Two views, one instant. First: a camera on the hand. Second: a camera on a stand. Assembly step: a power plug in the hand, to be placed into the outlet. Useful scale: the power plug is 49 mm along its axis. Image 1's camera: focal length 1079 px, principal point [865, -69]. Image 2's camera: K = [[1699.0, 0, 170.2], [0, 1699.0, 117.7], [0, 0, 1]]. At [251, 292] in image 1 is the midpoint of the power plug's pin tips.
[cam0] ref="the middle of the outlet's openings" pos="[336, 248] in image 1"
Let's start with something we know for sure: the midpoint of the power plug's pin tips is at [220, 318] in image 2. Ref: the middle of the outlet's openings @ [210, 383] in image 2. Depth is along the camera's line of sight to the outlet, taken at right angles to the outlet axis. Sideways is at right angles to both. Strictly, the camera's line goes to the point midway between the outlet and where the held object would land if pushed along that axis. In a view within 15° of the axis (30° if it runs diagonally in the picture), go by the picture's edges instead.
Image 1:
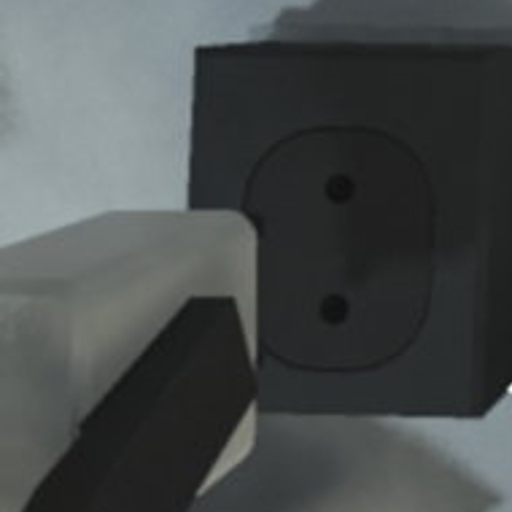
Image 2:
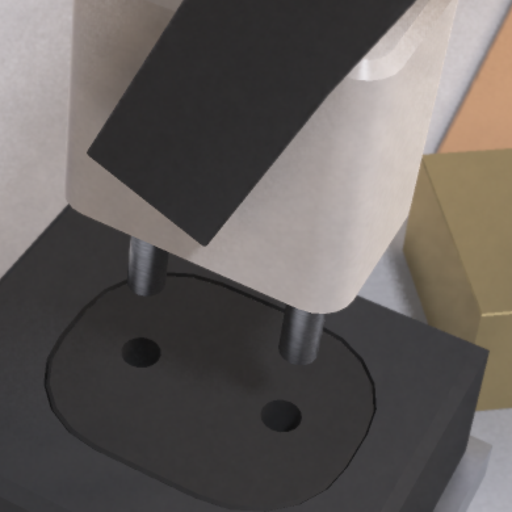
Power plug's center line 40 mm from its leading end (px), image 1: [40, 408]
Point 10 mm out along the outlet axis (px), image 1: [303, 264]
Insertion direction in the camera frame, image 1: [0.02, 0.05, 1.00]
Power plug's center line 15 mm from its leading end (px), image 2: [234, 221]
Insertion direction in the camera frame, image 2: [-0.04, 0.76, 0.65]
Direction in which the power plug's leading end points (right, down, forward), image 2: [-0.08, 0.76, 0.65]
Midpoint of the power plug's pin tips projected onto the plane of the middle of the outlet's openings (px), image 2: [212, 413]
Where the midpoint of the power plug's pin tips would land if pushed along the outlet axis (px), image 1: [311, 263]
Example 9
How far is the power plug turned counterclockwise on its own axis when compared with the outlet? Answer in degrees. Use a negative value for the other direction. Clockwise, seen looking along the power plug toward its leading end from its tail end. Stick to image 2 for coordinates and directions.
1
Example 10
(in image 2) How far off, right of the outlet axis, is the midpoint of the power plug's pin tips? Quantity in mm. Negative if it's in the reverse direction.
0.6
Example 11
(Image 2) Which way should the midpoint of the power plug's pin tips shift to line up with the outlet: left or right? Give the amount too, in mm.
Left, 0.6 mm
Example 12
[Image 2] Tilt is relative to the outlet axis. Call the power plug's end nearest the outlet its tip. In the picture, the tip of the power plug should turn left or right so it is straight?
right
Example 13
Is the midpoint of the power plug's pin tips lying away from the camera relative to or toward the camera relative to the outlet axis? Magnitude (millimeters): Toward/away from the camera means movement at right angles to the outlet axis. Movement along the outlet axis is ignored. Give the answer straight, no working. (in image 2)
Toward, 4.6 mm
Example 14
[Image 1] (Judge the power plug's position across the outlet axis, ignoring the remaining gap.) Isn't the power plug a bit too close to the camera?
No
